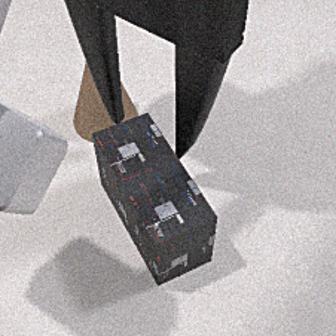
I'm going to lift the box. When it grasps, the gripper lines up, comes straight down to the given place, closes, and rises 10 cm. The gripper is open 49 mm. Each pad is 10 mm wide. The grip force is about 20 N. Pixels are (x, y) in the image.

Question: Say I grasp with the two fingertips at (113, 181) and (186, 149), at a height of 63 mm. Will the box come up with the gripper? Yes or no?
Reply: No
